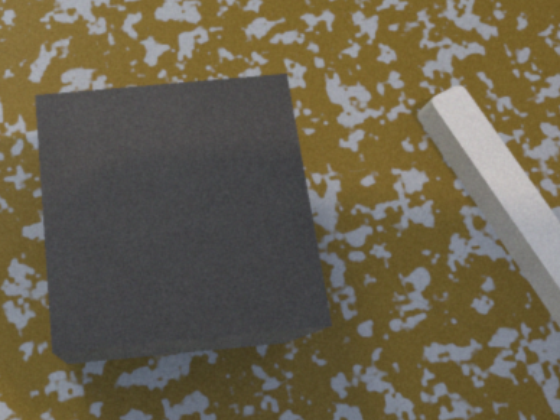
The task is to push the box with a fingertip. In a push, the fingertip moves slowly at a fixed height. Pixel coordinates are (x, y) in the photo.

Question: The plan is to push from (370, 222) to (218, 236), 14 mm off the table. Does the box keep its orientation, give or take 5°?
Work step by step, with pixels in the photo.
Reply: In the photo, it goes mostly left.
The center of mass is at (169, 228). Projected to the push's height, it's at (166, 240).
The push's line passes through the center of mass.
Pushing left, through the center of mass, slides it with almost no turn.
Answer: Yes
